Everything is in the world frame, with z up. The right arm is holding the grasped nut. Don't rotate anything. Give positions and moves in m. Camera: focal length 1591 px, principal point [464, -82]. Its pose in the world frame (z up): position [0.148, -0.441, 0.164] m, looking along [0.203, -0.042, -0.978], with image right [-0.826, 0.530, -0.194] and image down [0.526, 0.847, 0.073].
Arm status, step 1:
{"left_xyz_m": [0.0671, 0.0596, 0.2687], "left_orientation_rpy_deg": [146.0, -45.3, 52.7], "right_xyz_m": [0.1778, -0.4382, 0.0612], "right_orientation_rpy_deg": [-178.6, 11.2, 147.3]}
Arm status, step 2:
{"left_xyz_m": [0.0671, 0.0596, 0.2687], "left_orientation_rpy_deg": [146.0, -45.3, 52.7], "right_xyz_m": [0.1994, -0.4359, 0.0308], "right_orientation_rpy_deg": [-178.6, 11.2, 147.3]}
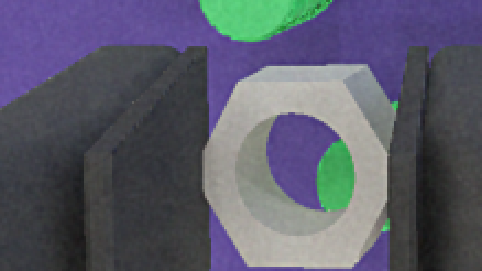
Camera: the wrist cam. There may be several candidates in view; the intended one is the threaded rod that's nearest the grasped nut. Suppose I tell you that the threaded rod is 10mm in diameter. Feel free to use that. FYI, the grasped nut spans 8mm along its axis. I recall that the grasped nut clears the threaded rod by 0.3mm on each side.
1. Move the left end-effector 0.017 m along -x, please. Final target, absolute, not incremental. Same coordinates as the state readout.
[0.0501, 0.0596, 0.2687]
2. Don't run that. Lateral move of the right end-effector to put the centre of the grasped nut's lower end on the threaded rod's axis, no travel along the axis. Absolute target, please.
[0.2003, -0.4310, 0.0308]
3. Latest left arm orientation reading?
[146.0, -45.3, 52.7]
